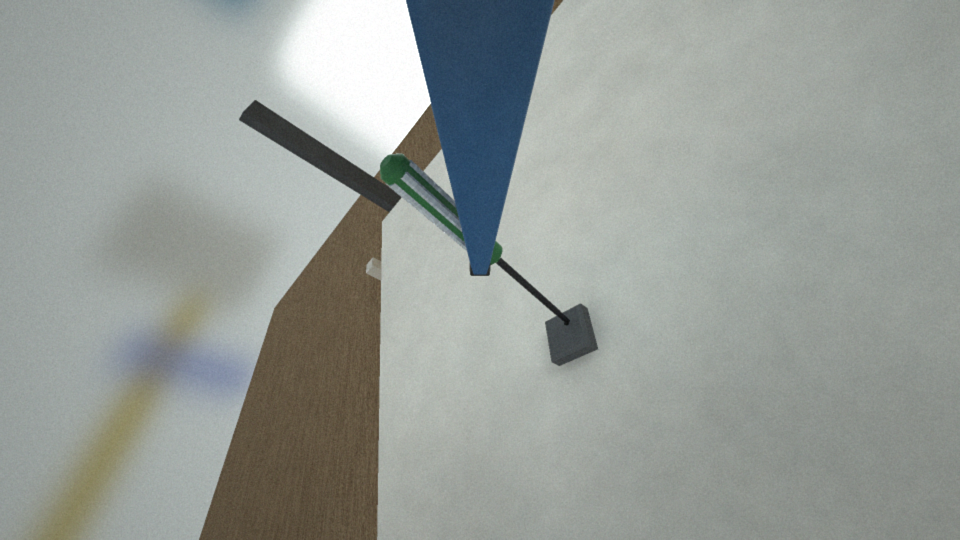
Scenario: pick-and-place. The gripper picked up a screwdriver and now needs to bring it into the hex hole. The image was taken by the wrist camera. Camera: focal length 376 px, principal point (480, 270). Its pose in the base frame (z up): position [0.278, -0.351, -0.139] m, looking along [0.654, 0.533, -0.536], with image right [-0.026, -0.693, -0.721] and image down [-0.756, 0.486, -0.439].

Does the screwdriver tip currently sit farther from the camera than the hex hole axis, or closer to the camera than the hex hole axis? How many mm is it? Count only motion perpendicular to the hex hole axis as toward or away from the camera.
closer, 0.8 mm
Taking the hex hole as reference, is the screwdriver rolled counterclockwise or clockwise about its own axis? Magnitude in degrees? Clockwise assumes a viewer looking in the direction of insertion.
Hard to tell from this view: somewhere between 26° clockwise and 24° counterclockwise. A closer look or another angle would help.
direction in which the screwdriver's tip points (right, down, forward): [0.60, 0.48, 0.64]
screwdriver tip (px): (567, 321)
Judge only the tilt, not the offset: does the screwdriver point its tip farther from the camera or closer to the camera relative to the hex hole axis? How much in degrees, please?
farther, 7°
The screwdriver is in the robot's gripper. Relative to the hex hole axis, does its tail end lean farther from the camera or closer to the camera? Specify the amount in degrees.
closer, 7°
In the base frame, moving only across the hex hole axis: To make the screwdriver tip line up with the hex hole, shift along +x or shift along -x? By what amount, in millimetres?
+x, 0.2 mm
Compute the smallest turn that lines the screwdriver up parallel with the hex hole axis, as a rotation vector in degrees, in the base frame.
[-9, 2, 0]
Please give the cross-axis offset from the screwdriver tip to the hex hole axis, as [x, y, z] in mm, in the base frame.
[0.2, 1.0, 0.0]
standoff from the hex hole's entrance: 1.1 mm
